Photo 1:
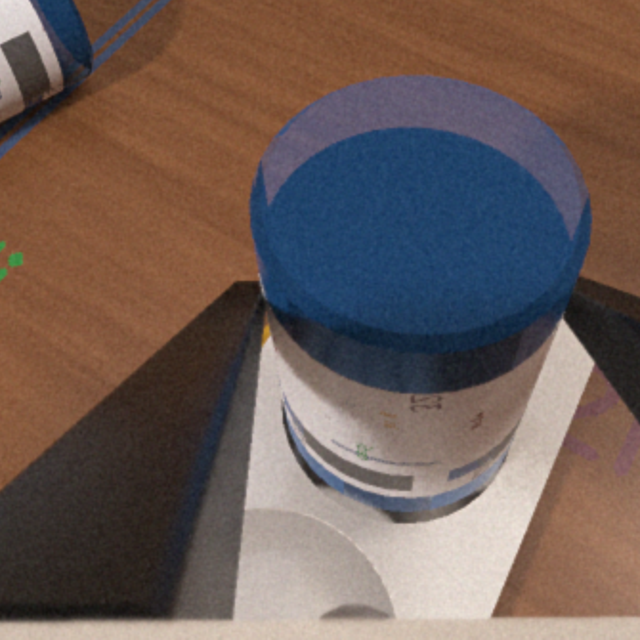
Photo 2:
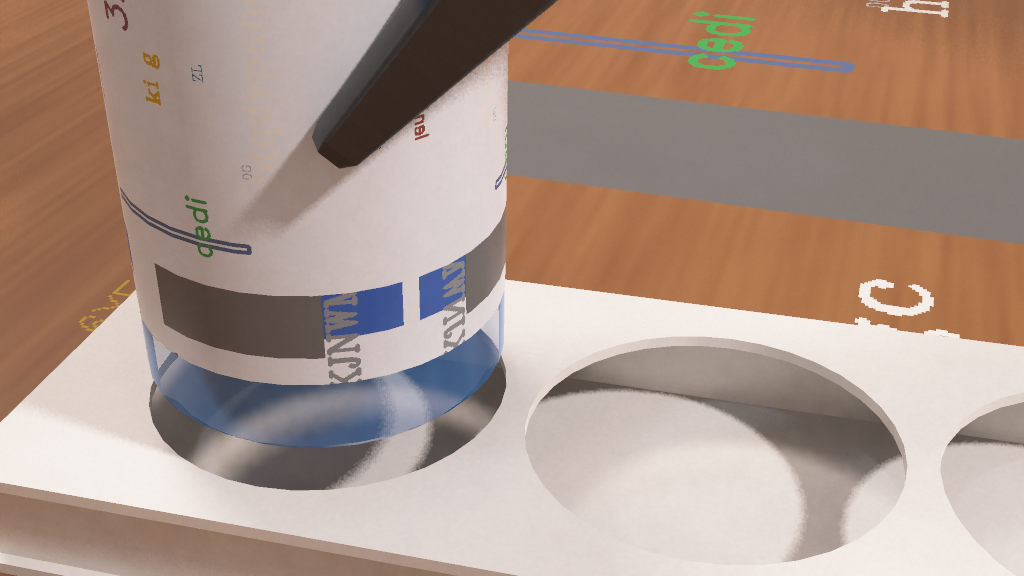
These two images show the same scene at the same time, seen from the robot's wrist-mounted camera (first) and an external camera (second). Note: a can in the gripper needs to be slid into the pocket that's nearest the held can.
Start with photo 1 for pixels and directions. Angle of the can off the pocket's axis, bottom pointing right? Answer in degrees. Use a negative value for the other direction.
2
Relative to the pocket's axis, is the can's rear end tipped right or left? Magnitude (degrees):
left, 2°
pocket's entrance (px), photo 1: (396, 404)
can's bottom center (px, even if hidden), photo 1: (399, 395)
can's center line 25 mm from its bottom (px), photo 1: (403, 348)
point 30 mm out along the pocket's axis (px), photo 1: (407, 349)
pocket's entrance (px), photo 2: (330, 378)
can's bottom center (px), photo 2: (329, 344)
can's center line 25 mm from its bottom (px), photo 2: (319, 202)
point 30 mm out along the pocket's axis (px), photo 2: (316, 207)
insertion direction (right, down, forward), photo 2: [0.00, 0.87, 0.50]
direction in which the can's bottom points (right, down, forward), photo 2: [-0.01, 0.85, 0.53]
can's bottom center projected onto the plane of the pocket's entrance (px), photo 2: (332, 377)
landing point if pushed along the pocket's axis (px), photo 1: (397, 405)
